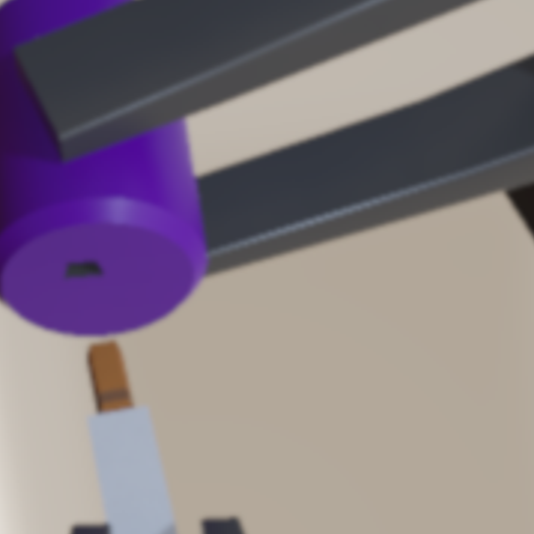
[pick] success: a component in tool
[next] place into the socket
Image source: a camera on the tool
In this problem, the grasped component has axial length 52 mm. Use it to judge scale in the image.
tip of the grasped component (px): [103, 347]
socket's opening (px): [83, 269]
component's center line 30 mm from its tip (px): [141, 529]
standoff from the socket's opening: 17 mm
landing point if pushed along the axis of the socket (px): [92, 251]
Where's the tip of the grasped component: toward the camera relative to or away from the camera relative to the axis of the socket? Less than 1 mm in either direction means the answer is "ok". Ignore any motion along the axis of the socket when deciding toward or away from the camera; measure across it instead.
toward
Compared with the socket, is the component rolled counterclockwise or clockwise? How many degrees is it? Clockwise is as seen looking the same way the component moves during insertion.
Can't tell exactly from this view: somewhere between 19.0° clockwise and 14.0° counterclockwise. A closer look or another angle would help.
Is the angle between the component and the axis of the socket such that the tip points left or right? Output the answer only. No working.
left
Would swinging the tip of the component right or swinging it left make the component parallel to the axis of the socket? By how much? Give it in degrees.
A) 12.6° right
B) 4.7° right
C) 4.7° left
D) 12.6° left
B
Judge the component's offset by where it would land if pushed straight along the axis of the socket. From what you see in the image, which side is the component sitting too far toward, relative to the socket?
The right
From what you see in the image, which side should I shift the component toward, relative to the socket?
The left
